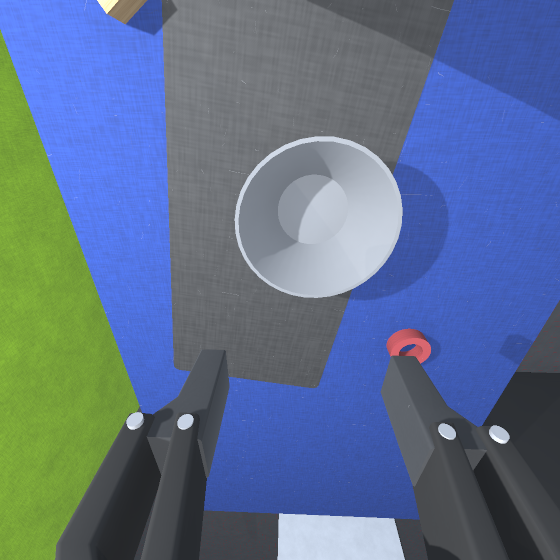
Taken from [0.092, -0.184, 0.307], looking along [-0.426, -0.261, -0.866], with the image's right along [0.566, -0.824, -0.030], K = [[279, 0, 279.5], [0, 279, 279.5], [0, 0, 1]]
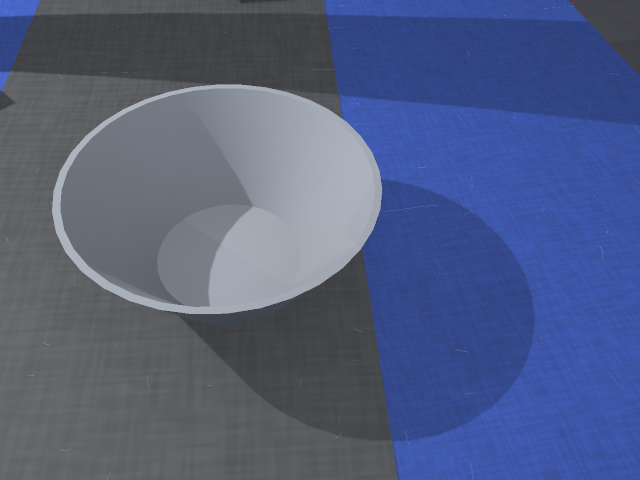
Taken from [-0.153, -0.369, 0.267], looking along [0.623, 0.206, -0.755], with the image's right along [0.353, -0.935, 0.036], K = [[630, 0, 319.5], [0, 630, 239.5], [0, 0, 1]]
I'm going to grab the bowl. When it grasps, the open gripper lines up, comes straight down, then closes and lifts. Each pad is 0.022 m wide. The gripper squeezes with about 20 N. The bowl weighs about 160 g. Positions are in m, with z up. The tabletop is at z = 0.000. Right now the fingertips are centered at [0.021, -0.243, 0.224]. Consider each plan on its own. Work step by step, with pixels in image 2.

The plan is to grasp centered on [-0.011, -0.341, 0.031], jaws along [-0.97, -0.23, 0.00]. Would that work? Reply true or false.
Open fingertips: [350, 419] and [363, 287]
Their height above the table: 0.031 m
Way in: a finger hits the bowl at [353, 246].
Answer: false

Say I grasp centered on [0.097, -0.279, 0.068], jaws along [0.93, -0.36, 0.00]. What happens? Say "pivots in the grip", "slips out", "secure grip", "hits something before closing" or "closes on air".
Open fingertips: [269, 132] and [355, 76]
Their height above the table: 0.068 m
Way in: clear.
Between the pads: nothing. They close 0.009 m short of it.
Answer: closes on air
